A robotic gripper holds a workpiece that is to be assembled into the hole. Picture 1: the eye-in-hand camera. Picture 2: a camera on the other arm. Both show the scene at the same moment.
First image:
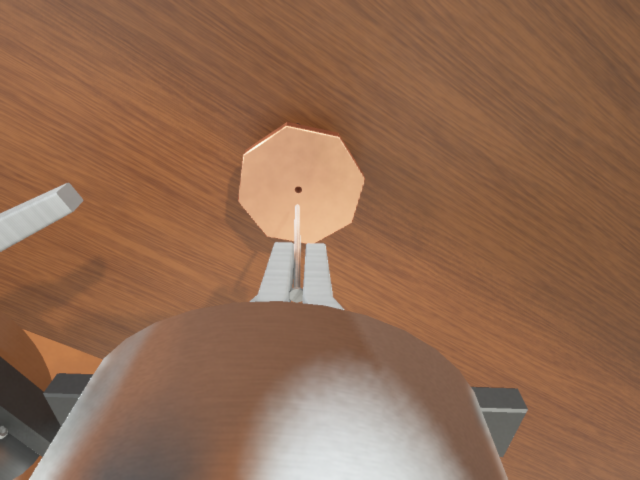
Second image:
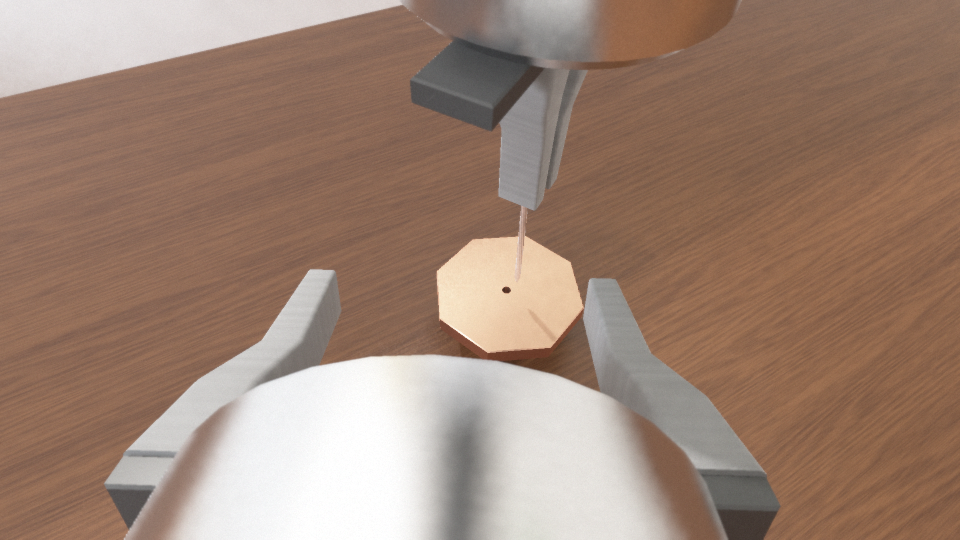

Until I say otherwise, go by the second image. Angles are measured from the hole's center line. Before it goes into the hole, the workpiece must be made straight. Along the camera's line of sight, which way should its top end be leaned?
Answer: Toward the camera
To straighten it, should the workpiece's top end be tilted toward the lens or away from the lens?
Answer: Toward the lens, 2 degrees.
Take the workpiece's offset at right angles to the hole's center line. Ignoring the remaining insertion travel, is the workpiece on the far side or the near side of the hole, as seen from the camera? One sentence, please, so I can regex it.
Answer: It is on the near side.
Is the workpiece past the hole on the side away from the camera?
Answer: No
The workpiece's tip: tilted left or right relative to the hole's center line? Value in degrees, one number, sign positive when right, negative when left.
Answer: 1
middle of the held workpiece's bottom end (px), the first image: (297, 204)
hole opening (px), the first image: (298, 189)
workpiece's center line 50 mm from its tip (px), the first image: (297, 260)
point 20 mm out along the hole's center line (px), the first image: (296, 208)
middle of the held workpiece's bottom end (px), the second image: (516, 282)
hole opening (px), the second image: (506, 290)
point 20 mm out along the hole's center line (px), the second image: (509, 258)
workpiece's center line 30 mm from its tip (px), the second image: (522, 228)
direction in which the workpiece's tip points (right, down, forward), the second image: [-0.01, 0.66, 0.75]
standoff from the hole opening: 7.7 mm
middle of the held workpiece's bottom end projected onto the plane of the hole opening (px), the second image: (515, 294)
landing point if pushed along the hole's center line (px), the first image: (298, 197)
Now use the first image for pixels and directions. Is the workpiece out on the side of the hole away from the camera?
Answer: Yes
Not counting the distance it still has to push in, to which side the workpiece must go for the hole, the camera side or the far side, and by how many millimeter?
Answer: To the camera side, 4.1 mm.
